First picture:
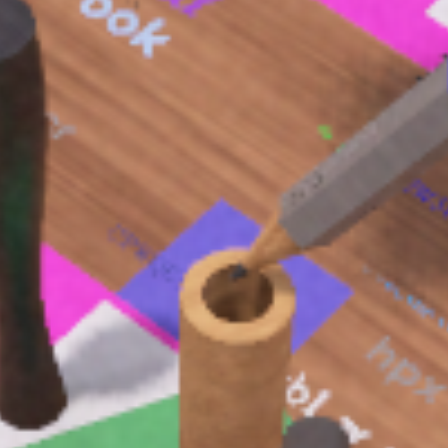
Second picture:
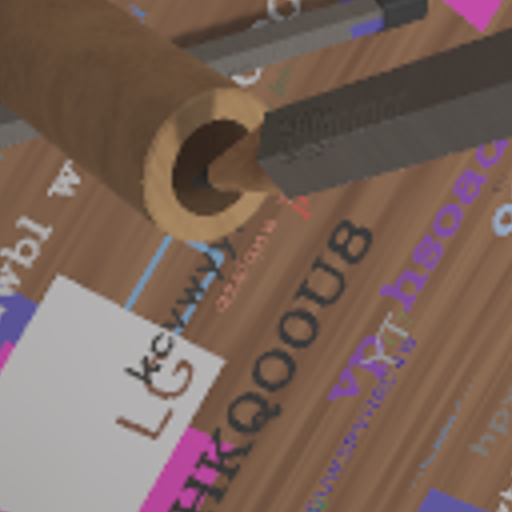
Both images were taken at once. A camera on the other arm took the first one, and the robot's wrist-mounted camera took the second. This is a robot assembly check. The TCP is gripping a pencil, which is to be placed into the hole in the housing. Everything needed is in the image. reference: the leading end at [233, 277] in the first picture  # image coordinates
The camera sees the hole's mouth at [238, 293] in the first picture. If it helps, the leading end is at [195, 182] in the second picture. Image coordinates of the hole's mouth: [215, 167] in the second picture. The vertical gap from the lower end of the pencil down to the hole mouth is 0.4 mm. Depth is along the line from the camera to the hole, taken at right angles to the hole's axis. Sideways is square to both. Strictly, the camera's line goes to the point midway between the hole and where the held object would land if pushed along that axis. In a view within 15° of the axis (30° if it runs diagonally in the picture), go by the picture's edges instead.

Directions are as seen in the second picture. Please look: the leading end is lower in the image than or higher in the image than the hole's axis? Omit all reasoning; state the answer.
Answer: lower

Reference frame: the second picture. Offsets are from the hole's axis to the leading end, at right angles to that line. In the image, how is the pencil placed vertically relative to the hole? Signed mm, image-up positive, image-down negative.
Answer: -2 mm

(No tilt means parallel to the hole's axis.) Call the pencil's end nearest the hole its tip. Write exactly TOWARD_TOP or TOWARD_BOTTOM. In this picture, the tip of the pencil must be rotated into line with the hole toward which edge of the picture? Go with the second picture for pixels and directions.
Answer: TOWARD_TOP

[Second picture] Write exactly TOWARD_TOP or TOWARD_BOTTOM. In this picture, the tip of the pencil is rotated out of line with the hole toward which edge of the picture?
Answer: TOWARD_BOTTOM

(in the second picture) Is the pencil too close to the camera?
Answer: Yes.

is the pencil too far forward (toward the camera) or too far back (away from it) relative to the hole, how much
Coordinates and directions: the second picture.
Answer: too far forward, 1 mm
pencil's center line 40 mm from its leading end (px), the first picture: [407, 139]
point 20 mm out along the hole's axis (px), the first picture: [242, 204]
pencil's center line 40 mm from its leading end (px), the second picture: [453, 102]
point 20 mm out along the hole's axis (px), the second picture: [338, 251]
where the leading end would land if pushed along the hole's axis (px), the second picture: [193, 180]
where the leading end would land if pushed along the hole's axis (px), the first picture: [233, 278]

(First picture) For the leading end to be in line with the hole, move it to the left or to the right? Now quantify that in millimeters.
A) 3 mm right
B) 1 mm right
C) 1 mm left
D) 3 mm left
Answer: B

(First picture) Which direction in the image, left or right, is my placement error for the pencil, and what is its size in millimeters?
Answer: Left, 1 mm
